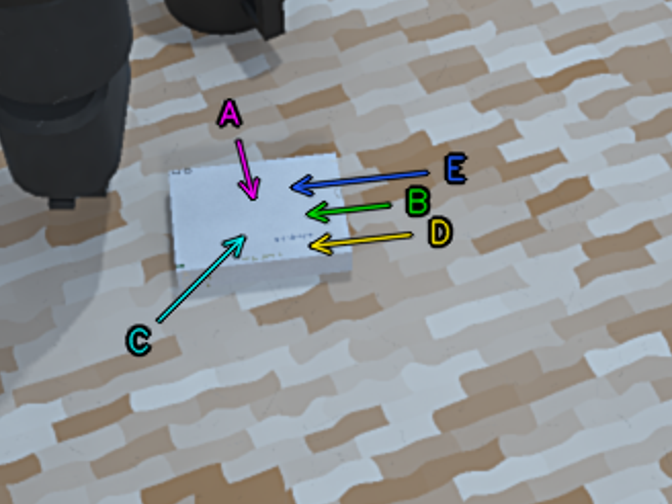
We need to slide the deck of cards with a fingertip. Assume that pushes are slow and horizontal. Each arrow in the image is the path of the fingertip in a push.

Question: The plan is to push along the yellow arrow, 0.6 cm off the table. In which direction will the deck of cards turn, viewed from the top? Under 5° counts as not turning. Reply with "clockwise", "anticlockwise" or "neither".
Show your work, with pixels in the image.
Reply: The push goes from (410, 234) to (312, 245).
In the image, it goes mostly left.
The center of mass is at (259, 220).
The push's line passes below the center of mass.
Pushing left, below the center of mass, turns it clockwise.
Answer: clockwise
